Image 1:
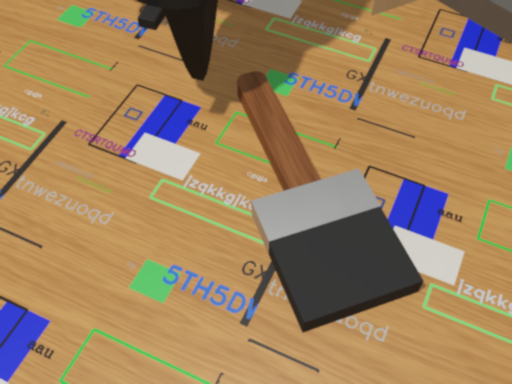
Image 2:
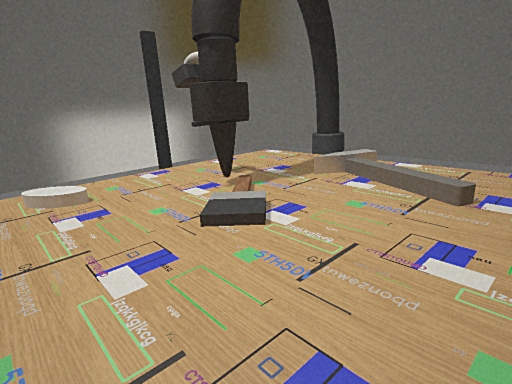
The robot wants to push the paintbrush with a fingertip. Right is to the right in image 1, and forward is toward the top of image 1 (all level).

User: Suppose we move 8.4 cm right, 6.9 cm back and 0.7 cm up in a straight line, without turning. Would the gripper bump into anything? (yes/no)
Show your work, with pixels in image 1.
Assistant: Path of the gripper's tip: (199, 77) to (346, 159)
Height above the table: 0.7 cm to 1.4 cm
After 2.8 cm, a finger hits the paintbrush at (241, 91).
Answer: yes
